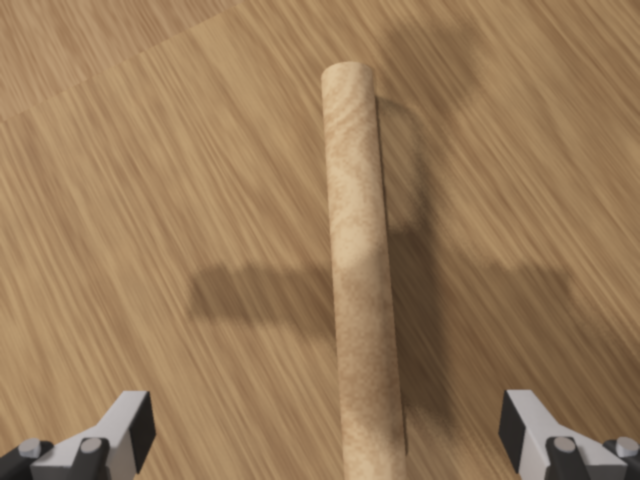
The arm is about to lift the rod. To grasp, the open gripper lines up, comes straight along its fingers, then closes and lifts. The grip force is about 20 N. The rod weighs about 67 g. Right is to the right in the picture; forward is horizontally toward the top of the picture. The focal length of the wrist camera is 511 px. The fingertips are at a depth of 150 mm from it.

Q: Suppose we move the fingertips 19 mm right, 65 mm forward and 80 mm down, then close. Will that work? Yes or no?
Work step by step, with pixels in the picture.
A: Open fingertips: (259, 255) and (473, 254)
Their height above the table: 15 mm
Way in: clear.
The fingers overlap it by 21 mm from their tips.
Width at the pads: 26 mm
Once gripped, the pads press on it head-on.
Weight: about 67 g
Center of mass: (359, 257)
The pads can hold that.
Answer: Yes

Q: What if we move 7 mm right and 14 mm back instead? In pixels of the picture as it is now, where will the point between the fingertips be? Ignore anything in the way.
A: (351, 463)

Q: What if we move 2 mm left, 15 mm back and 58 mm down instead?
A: (321, 441)

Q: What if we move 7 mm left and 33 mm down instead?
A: (306, 405)

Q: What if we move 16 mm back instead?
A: (326, 469)

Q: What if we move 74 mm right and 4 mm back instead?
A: (582, 428)

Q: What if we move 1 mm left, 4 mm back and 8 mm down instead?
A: (324, 425)

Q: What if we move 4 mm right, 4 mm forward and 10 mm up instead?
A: (342, 399)
